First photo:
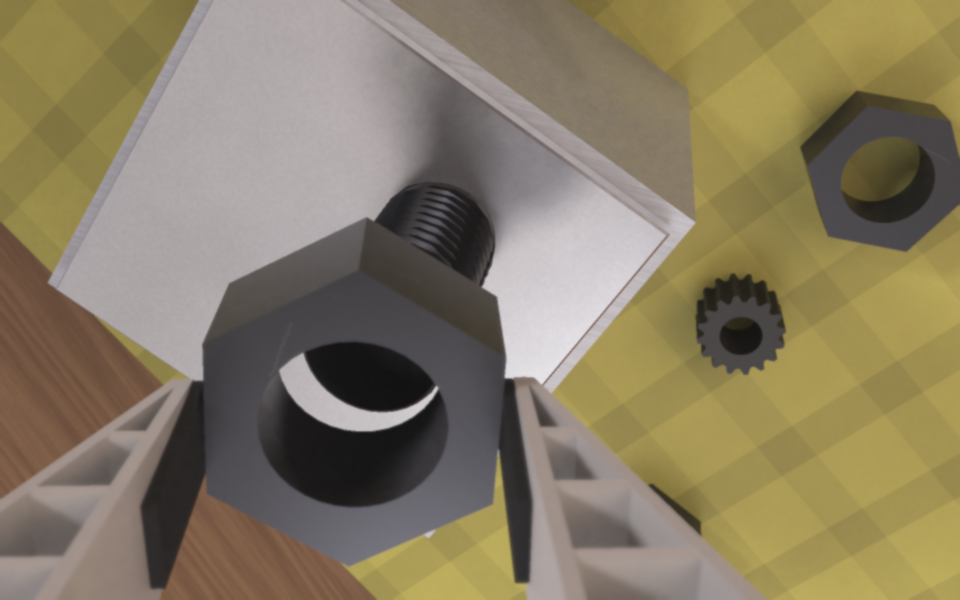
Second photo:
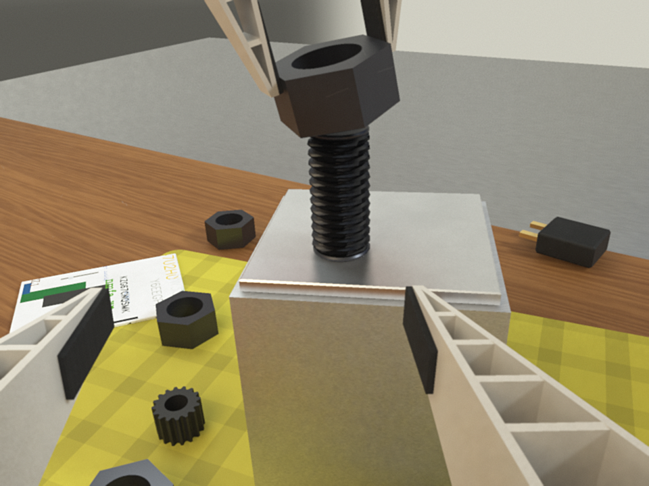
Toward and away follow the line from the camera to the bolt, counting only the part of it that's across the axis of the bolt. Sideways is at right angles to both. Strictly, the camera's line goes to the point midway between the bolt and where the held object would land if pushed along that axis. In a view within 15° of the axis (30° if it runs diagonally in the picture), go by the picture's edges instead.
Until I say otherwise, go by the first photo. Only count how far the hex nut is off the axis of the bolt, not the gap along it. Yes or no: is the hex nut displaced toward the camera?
Yes
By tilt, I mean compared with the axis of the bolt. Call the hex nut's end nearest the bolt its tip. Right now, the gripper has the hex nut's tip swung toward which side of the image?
Left
